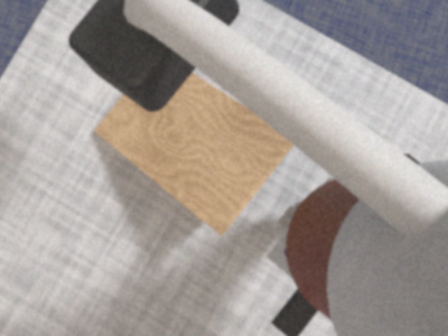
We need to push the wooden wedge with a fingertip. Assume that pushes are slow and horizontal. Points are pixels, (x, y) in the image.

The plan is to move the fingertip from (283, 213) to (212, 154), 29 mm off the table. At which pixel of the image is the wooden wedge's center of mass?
(202, 149)

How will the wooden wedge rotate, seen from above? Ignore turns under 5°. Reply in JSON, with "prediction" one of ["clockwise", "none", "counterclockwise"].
{"prediction": "none"}
